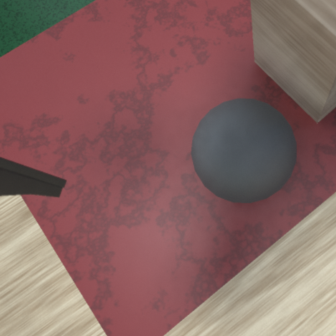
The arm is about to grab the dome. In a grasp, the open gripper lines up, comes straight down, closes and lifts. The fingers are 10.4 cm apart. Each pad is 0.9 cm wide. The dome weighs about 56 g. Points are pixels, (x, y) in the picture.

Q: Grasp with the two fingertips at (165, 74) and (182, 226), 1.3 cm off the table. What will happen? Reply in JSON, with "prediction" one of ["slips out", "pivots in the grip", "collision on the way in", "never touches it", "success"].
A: {"prediction": "never touches it"}
